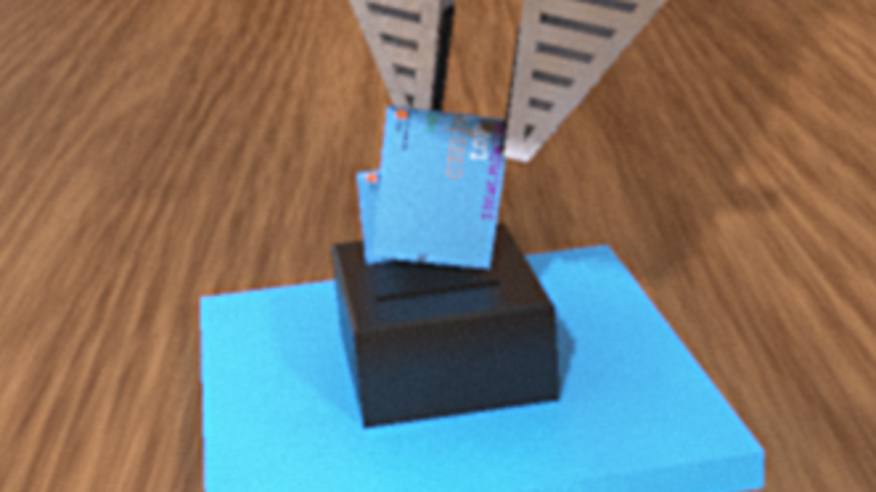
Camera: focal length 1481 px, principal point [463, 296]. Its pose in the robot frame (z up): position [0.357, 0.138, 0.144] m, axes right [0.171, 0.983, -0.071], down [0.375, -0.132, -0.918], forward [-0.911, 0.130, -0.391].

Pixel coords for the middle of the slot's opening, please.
[437, 291]

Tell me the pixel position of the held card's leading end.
[430, 260]

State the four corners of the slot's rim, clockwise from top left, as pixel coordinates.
[374, 296], [497, 279], [501, 285], [376, 302]

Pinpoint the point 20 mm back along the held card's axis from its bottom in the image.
[441, 170]

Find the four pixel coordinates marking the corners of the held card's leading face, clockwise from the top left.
[372, 252], [488, 264], [489, 268], [371, 256]

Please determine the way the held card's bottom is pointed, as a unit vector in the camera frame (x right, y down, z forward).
[-0.12, 0.88, 0.46]

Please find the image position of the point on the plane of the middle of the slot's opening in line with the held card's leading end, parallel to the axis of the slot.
[431, 276]

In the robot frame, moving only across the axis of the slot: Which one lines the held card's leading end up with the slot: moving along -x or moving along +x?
+x

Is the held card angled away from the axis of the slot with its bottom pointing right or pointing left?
left

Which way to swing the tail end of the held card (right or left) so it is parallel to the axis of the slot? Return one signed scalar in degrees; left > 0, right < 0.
11

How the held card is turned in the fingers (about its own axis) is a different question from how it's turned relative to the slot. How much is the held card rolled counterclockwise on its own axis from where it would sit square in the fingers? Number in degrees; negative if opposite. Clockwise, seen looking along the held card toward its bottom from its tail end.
21

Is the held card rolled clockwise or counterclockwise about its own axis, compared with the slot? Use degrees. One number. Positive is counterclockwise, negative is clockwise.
-9

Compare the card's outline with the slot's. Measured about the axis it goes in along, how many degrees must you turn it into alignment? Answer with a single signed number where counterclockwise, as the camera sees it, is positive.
+9 degrees

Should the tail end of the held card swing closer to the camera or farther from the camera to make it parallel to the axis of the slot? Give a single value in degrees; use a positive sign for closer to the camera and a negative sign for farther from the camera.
-5

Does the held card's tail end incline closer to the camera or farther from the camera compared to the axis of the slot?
closer

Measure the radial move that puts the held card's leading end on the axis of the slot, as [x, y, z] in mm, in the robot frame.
[7.9, 0.0, 0.0]

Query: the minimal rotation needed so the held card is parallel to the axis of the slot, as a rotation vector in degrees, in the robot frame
[10, -6, 0]

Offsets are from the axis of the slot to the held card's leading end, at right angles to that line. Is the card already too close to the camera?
No

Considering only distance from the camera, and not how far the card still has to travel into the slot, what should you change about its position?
Move it closer to the camera

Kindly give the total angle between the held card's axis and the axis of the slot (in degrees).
12
